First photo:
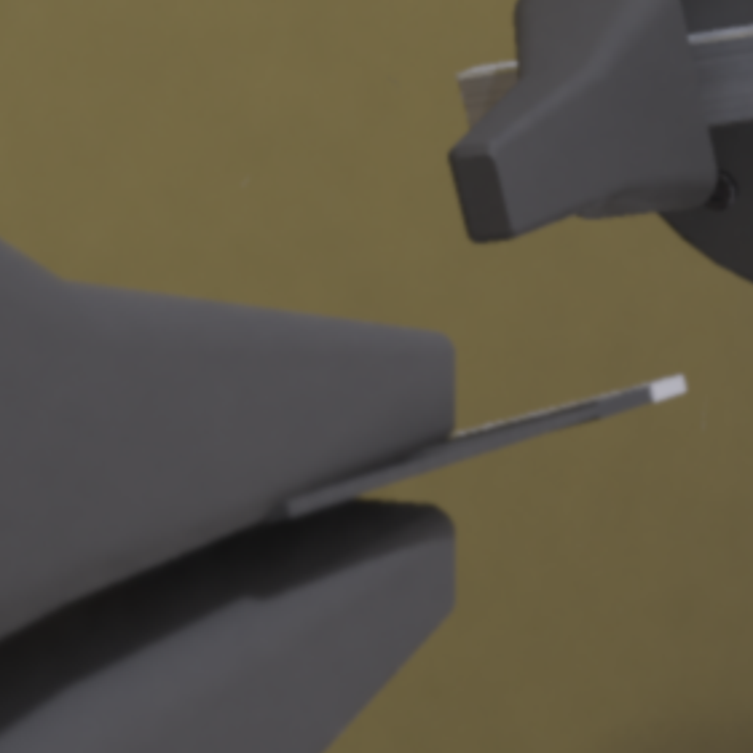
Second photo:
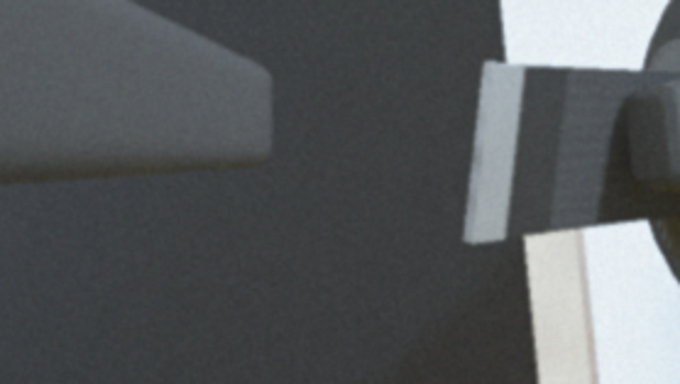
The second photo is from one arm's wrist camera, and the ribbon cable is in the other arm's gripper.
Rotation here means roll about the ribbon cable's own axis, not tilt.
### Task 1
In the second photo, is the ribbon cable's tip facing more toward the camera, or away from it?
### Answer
toward
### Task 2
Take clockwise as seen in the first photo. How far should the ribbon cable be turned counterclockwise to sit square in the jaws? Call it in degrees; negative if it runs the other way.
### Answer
-15.8
